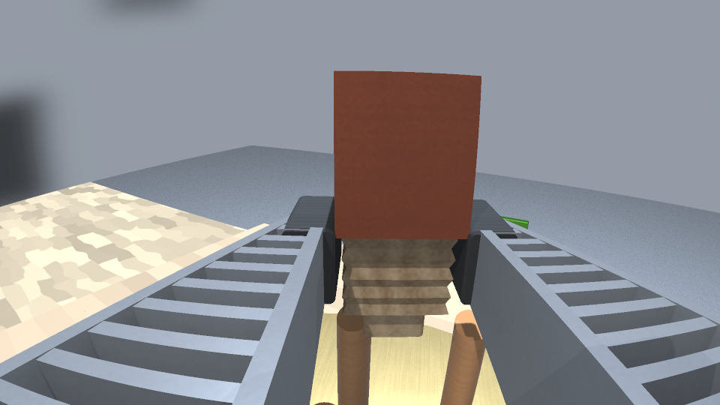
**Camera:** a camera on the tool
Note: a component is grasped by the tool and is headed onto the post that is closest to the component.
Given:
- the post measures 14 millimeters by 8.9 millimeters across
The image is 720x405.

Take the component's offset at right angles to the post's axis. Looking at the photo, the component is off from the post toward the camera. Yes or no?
Yes
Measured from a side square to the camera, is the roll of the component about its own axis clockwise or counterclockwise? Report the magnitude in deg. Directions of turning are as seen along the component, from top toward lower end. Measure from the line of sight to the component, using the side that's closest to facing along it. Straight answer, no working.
counterclockwise, 5°
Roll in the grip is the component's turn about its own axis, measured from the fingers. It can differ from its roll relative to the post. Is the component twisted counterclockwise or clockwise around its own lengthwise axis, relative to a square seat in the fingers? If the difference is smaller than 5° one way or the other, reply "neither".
neither
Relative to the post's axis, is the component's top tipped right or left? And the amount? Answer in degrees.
0°
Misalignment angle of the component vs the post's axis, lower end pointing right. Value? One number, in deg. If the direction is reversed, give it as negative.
0
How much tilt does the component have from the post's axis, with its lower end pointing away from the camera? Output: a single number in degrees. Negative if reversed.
1
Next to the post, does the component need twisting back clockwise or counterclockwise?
clockwise
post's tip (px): (354, 316)
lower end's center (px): (391, 314)
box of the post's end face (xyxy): [336, 302, 372, 331]
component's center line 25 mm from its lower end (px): (395, 220)
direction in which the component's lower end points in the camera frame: [-0.01, 0.95, 0.31]
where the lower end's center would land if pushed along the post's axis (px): (390, 320)
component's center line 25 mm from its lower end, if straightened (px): (396, 220)
